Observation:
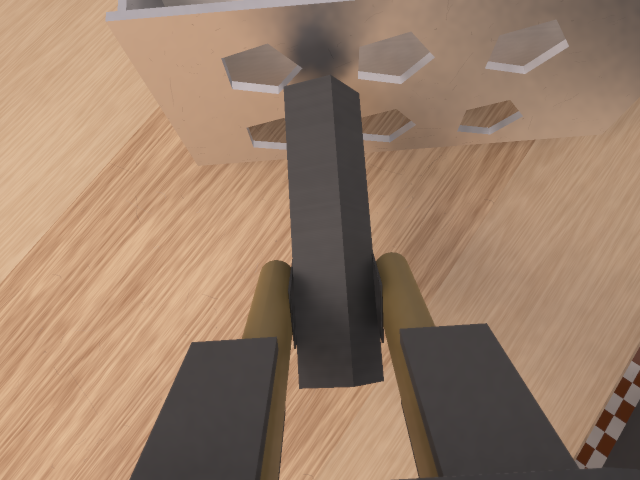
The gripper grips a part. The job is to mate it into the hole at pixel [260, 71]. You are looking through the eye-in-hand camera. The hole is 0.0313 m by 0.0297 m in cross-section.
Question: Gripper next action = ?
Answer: Tilt the part's back end 5° toward the camera, pivoting on its tip. Shift the part 22.4 mm left and 6.2 mm toward the camera. Then slide it straight in.
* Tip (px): (318, 96)
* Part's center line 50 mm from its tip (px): (326, 216)
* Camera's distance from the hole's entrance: 20.3 cm
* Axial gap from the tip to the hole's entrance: 8.0 mm
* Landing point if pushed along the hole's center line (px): (317, 79)
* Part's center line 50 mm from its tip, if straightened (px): (327, 213)
